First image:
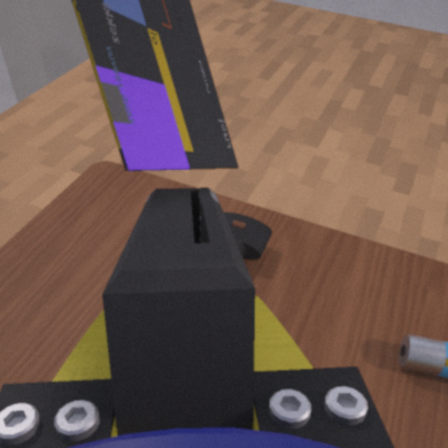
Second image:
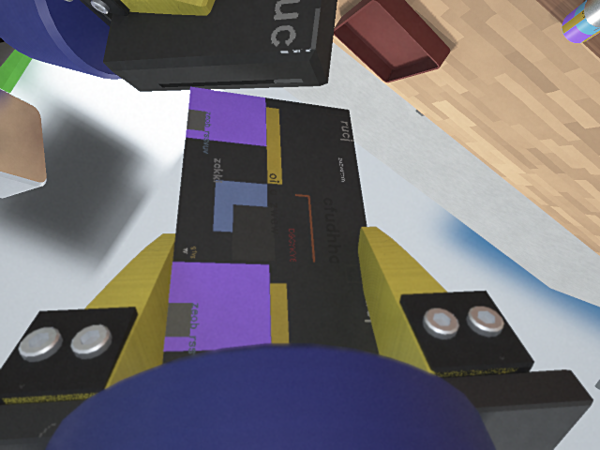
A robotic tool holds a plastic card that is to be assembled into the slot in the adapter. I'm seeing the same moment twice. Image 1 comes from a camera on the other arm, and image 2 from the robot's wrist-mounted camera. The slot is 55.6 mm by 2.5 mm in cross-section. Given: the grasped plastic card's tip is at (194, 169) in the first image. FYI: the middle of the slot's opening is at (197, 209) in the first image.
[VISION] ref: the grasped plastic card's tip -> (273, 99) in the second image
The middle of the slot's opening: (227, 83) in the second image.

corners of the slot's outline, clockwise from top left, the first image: (190, 190), (199, 190), (210, 242), (194, 243)
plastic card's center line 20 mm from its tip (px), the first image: (170, 89)
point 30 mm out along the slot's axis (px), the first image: (192, 54)
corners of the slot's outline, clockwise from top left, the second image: (158, 84), (301, 78), (303, 82), (162, 87)
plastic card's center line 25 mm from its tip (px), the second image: (275, 160)
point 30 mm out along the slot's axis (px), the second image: (214, 164)
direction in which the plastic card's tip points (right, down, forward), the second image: [-0.06, -0.90, 0.44]
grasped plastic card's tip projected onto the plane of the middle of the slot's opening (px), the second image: (276, 81)
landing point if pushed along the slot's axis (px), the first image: (194, 195)

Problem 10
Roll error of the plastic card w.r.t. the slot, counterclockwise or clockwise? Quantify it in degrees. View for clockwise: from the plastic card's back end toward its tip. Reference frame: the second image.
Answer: clockwise, 29.1°

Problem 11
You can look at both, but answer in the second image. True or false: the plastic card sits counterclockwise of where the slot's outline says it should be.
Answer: False.

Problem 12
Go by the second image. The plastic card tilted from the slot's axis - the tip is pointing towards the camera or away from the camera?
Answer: away

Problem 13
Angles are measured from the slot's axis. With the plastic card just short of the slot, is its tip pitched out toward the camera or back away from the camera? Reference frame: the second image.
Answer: Back away from the camera

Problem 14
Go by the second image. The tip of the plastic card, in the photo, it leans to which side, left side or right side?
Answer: left

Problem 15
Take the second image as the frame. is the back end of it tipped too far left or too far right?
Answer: right

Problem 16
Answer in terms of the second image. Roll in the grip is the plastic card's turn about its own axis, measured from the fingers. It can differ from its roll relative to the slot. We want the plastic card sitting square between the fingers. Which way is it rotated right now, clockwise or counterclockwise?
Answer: Right now it's rotated clockwise, by 11.8°.

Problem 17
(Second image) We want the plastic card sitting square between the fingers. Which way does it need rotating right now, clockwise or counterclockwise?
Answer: It needs rotating counterclockwise, by 11.8°.

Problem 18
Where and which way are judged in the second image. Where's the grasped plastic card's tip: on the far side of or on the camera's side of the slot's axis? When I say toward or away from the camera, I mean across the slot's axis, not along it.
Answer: camera's side

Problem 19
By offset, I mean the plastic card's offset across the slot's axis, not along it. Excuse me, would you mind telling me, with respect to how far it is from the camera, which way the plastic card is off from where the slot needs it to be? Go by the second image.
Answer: Too near the camera
